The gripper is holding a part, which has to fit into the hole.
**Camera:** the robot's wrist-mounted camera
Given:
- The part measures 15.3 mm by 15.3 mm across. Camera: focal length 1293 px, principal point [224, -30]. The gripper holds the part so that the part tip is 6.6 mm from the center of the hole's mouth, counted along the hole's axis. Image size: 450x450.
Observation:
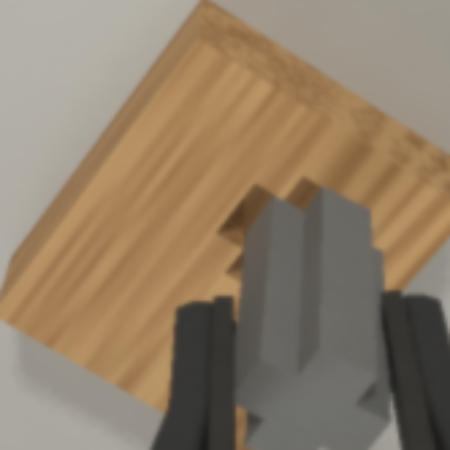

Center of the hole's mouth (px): [291, 242]
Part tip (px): [314, 242]
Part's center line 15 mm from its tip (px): [312, 325]
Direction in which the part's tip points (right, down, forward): [0.08, -0.42, 0.90]
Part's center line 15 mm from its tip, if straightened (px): [319, 317]
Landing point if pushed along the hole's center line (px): [312, 213]

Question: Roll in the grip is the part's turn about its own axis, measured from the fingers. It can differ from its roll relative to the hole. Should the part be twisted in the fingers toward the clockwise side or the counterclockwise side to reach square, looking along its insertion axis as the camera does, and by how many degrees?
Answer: the counterclockwise side, 31 degrees

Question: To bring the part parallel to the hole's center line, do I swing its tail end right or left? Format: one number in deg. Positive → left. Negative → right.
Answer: -3

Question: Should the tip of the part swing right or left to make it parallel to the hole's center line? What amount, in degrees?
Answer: 3° left

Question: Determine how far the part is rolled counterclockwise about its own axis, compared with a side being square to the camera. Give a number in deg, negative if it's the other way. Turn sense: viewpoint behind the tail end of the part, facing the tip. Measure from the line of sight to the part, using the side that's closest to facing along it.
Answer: -29

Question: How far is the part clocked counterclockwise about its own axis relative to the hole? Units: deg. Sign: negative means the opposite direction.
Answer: 5

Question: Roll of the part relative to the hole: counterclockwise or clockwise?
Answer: Counterclockwise

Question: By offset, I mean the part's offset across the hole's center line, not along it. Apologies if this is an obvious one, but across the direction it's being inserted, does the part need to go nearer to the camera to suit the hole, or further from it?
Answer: further

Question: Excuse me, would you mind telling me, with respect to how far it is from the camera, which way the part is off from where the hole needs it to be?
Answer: Too near the camera

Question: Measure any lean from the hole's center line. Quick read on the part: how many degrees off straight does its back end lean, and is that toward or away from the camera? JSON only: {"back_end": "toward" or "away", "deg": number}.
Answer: {"back_end": "away", "deg": 4}

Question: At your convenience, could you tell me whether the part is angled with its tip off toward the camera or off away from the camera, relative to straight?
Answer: Toward
